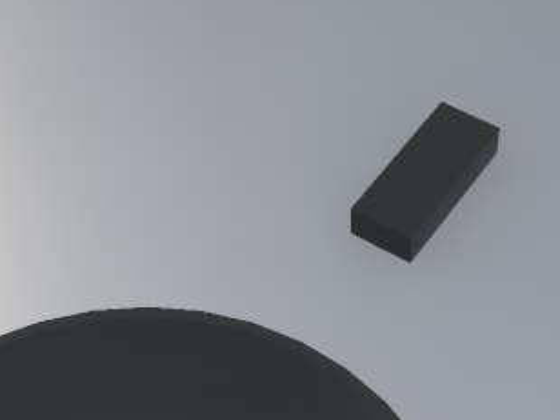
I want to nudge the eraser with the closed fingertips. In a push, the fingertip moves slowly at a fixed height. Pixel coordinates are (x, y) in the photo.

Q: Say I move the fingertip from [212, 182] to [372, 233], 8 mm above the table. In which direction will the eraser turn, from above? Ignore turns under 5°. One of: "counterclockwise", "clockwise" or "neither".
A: counterclockwise
